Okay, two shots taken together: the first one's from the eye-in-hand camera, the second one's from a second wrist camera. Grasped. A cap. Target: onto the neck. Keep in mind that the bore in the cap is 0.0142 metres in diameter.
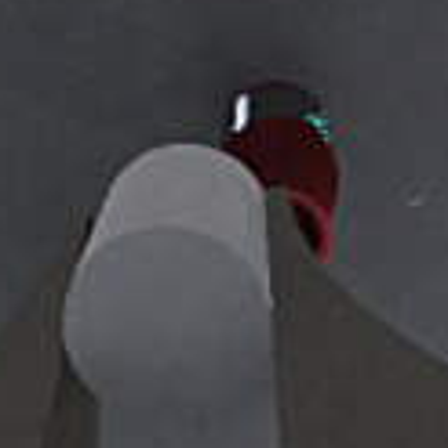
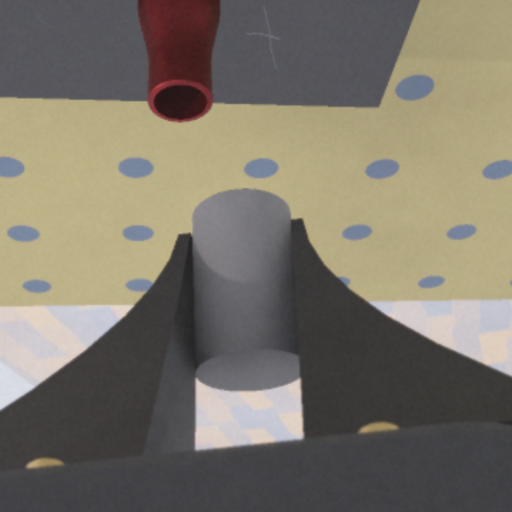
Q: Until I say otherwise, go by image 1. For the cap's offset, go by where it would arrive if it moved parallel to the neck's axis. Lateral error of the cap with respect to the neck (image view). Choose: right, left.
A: Left

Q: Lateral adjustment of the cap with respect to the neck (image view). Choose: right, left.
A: Right

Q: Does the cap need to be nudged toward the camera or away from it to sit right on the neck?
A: Away from it

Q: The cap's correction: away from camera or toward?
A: Away from the camera.
